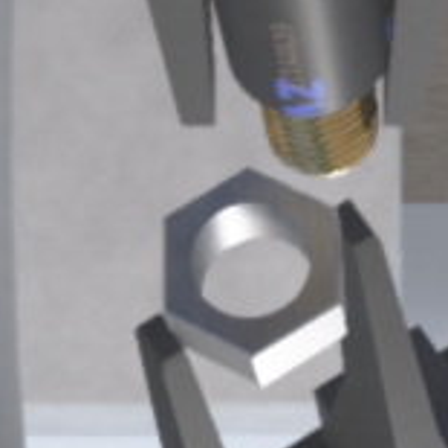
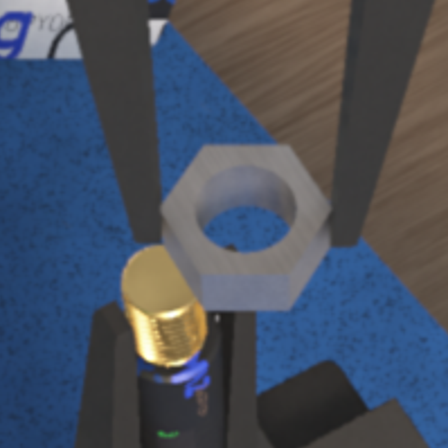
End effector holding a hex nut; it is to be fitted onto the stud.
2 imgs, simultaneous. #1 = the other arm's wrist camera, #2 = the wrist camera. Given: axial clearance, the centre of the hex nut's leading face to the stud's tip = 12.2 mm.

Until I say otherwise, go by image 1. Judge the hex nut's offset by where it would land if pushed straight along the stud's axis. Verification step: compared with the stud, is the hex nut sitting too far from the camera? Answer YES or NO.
NO

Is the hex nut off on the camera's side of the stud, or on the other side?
the camera's side

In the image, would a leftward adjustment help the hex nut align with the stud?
No

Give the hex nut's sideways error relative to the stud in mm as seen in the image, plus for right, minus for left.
-9 mm

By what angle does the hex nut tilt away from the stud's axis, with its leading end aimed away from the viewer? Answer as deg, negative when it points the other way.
-2

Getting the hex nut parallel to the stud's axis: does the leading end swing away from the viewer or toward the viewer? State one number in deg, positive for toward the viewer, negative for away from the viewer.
-2

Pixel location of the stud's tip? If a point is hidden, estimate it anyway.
(323, 127)

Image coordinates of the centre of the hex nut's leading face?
(250, 259)

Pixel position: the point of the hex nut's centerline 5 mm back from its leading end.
(255, 278)

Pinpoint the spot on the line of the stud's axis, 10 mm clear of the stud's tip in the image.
(331, 175)

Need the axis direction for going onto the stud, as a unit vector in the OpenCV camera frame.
[-0.09, -0.44, -0.90]

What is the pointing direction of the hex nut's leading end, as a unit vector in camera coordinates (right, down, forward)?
[-0.08, -0.40, -0.91]

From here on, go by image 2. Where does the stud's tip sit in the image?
(162, 279)

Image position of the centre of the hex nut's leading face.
(247, 247)

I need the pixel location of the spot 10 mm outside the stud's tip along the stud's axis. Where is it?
(158, 240)

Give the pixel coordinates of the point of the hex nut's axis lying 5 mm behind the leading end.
(246, 225)

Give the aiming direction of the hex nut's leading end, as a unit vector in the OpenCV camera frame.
[0.02, 0.50, 0.87]

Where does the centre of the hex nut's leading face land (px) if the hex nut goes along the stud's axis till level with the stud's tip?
(247, 295)

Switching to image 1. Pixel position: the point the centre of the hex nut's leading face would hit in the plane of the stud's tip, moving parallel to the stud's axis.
(235, 204)
